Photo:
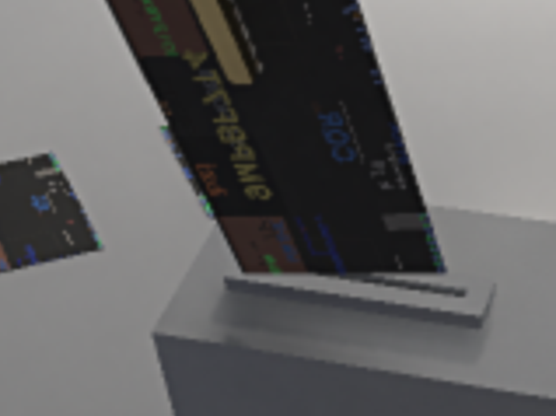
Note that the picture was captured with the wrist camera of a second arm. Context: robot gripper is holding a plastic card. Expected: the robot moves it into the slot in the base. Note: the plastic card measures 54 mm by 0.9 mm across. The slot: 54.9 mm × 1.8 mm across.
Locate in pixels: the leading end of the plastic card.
(342, 273)
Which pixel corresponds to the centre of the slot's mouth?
(357, 277)
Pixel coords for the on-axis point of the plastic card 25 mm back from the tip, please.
(309, 195)
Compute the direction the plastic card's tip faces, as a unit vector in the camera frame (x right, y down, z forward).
[0.25, 0.57, 0.78]
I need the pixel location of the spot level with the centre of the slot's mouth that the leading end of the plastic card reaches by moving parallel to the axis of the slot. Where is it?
(344, 293)
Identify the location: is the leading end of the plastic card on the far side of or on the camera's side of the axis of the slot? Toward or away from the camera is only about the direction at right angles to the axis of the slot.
camera's side
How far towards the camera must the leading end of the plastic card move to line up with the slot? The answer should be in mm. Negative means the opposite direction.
-5.7
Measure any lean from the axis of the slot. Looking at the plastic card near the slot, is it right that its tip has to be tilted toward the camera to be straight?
Yes
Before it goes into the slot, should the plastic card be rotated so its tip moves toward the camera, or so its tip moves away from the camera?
It should be rotated so its tip moves toward the camera.
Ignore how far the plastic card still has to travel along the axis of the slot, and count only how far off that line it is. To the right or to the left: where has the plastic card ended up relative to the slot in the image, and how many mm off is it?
To the left, 3.7 mm
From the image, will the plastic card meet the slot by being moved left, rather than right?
No
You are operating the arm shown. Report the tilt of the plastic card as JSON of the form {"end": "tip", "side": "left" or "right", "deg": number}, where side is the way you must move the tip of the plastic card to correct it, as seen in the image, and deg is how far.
{"end": "tip", "side": "left", "deg": 13}
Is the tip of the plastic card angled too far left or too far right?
Too far right
